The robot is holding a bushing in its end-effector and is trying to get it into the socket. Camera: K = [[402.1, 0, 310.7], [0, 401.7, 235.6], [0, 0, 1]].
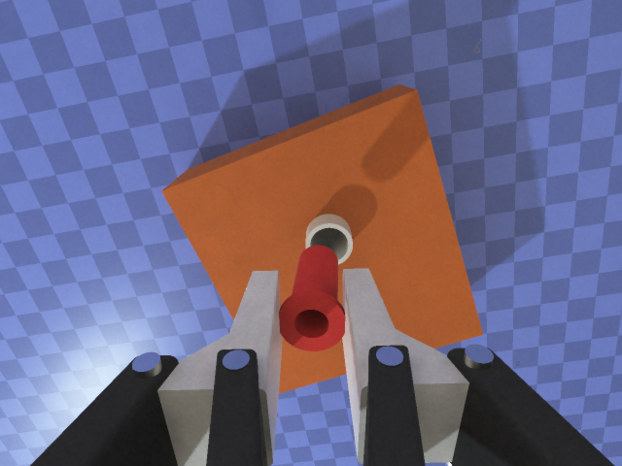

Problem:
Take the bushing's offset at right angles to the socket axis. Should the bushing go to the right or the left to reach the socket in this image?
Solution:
The right

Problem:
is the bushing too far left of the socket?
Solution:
yes

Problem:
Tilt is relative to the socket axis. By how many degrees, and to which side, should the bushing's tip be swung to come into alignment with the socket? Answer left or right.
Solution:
3 degrees, left

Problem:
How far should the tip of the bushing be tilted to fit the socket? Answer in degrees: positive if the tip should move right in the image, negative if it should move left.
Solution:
-3°

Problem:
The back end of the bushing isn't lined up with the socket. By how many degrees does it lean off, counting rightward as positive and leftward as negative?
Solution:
-3°
